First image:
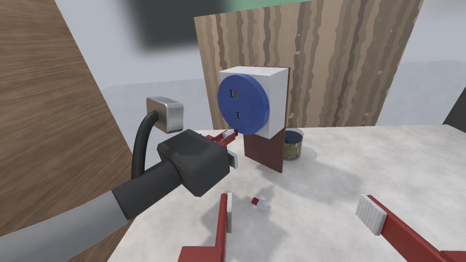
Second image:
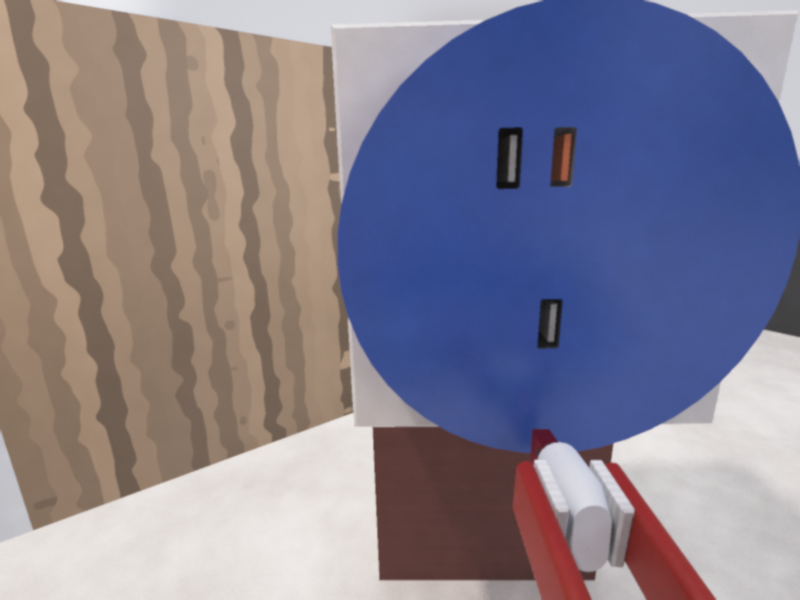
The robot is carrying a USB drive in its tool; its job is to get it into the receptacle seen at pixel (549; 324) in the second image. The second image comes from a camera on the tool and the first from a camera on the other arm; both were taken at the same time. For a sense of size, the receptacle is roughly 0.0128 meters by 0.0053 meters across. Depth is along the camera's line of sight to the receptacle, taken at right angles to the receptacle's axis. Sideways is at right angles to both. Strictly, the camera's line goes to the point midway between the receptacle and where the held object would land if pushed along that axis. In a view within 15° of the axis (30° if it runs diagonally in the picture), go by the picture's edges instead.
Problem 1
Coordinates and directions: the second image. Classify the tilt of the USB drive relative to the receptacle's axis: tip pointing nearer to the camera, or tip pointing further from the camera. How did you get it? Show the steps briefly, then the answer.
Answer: If it were straight, the USB drive would be seen about 39° from end-on
It's seen about 33° from end-on
Its back end leans 39 - 33 = 6° nearer to the camera, so its tip points further from the camera
Answer: Further
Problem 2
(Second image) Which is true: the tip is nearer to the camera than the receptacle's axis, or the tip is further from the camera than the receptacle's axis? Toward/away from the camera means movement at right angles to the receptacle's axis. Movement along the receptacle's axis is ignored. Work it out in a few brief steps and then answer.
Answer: The second image: tip at (539, 450), receptacle at (549, 324)
The first image: tip at (237, 132), receptacle at (238, 115)
Let g be the gap along the axis, d the offset away from the second image's camera, and s the offset to the right in the second image
s ≈ -18.9 mm
In the second image it looks 21.7 mm out along the axis: 0.45 g + 0.88 d + 0.17 s = 21.7
In the first image it looks 16.3 mm out along the axis: 0.75 g + 0.01 d - 0.66 s = 16.3
Solving: g = 4.8 mm, d = 25.9 mm
Answer: Further
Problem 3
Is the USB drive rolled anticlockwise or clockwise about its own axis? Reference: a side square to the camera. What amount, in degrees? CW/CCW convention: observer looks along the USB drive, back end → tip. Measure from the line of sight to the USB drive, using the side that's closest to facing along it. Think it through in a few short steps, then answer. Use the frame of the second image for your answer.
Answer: Across its tip, its midline runs from (530, 450) to (548, 450)
Square to the camera, that would run from (531, 454) to (547, 446)
So it's rolled about 31° clockwise
Answer: Clockwise, 31°
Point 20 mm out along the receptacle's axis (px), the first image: (230, 119)
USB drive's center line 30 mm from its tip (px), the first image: (225, 137)
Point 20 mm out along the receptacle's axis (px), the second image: (582, 357)
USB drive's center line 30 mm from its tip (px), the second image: (590, 536)
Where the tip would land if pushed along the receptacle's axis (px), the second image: (533, 439)
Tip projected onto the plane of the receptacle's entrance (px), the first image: (239, 130)
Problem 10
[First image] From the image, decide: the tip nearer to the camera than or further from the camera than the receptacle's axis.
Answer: Further
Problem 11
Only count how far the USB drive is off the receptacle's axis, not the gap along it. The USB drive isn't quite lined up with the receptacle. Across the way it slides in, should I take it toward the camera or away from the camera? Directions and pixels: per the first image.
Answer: toward
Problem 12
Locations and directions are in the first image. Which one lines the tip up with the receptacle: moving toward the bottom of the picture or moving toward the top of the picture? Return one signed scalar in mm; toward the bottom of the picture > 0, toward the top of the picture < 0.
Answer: -24.7
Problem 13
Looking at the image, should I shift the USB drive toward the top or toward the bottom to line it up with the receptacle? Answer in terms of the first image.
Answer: Shift it toward the top of the image.
